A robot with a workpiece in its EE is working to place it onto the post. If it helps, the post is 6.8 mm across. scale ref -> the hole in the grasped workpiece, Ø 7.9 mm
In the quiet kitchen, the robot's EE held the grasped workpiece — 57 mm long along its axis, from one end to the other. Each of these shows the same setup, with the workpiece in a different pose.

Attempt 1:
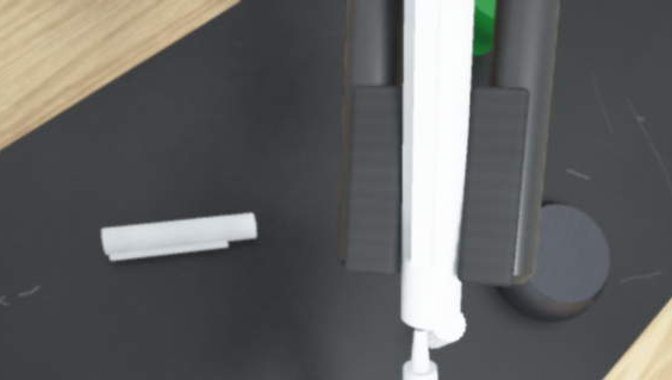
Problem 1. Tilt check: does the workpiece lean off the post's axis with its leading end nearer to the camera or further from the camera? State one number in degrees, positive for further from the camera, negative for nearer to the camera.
-4

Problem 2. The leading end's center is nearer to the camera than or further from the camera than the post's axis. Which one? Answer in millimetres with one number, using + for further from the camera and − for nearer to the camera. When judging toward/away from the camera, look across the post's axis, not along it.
-0.6
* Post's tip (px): (420, 329)
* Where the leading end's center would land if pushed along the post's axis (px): (430, 331)
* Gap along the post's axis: 2.6 mm

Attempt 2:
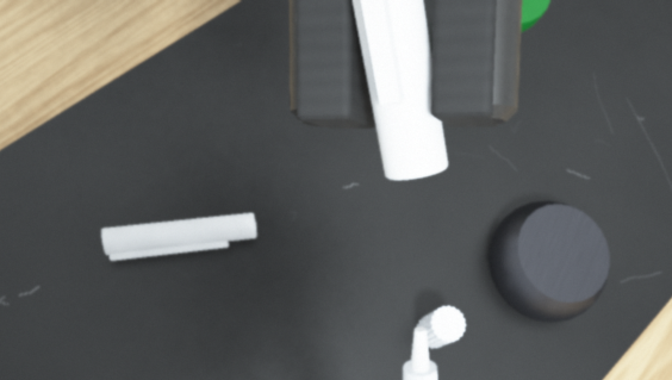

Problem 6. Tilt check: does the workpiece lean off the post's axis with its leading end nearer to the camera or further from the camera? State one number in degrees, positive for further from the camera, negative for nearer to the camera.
-3

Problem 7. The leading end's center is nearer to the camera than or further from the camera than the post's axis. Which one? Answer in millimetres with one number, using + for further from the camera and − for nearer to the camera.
1.3
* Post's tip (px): (420, 329)
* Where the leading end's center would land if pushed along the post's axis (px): (416, 326)
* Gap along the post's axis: 28.0 mm

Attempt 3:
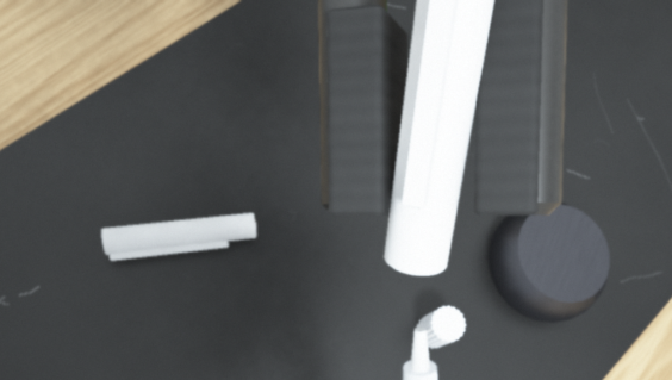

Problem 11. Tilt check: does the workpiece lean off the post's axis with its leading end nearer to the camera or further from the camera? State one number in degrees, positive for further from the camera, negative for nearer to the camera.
3

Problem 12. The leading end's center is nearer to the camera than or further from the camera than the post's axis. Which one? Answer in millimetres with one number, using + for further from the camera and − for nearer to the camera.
-4.4
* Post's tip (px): (420, 329)
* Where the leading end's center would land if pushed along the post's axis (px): (415, 341)
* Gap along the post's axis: 14.6 mm

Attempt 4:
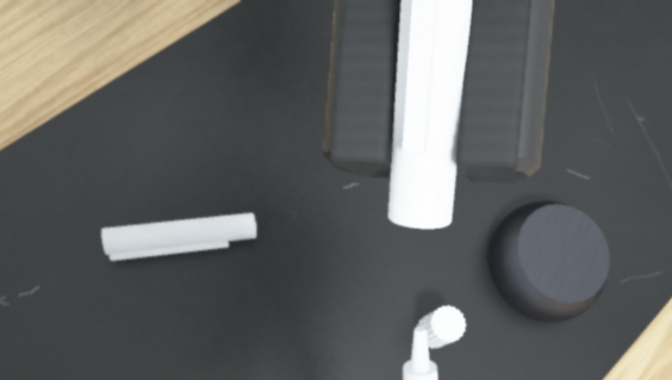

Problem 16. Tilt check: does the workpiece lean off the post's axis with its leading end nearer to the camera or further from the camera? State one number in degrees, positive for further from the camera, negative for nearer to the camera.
-4

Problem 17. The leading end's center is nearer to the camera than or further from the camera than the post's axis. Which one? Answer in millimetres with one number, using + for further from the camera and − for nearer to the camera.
-1.5
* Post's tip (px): (420, 329)
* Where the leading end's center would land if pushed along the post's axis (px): (418, 333)
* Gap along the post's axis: 20.7 mm

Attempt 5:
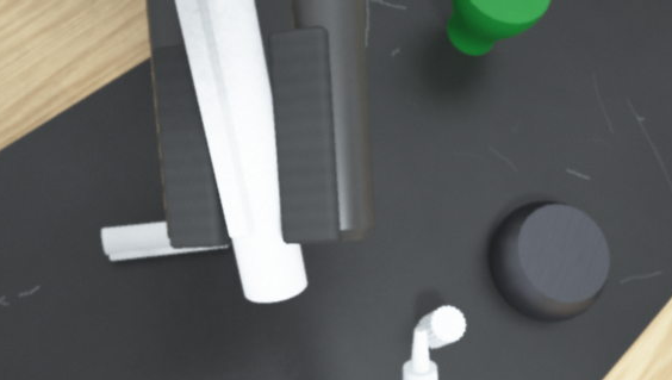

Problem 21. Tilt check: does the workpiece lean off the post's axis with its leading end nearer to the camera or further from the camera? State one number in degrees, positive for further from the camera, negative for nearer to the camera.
-2

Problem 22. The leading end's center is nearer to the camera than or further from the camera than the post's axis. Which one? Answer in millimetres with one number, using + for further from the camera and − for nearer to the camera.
-3.2
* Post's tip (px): (420, 329)
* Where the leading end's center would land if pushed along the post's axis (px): (281, 345)
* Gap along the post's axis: 10.3 mm

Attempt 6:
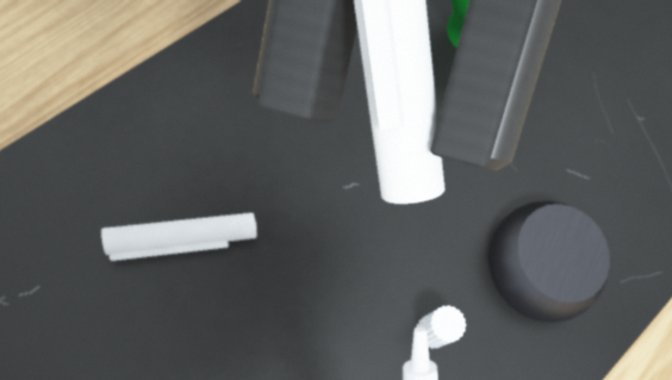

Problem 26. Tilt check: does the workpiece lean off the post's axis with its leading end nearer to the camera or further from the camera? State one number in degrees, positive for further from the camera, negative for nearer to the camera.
-1
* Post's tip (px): (420, 329)
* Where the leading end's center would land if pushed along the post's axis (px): (413, 329)
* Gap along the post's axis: 24.6 mm

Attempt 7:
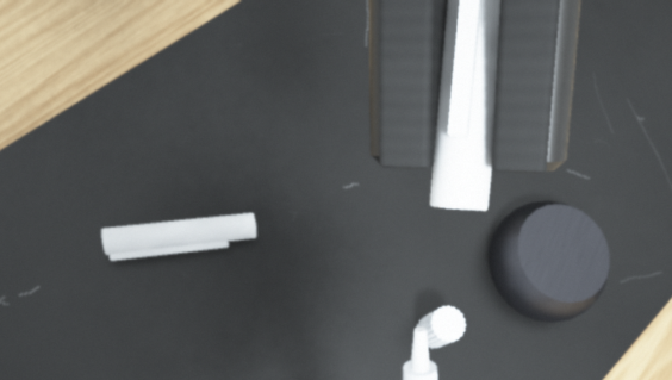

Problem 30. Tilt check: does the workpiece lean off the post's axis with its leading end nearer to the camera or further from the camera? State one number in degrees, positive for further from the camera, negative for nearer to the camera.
-18

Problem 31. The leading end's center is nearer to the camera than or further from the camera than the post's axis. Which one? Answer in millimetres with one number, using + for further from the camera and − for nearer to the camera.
8.9
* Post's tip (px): (420, 329)
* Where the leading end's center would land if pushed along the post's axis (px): (455, 308)
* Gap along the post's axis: 19.7 mm

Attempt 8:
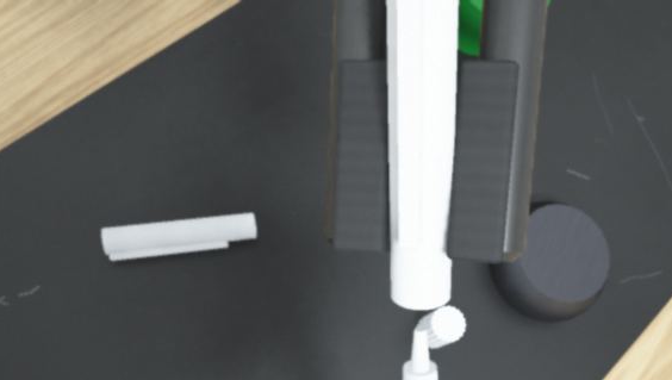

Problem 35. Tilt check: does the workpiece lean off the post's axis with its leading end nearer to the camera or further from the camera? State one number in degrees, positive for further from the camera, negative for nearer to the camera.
0

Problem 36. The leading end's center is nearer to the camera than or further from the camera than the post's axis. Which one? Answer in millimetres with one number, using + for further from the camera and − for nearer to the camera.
0.0
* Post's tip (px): (420, 329)
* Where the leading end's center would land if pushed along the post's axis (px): (420, 329)
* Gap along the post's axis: 6.3 mm
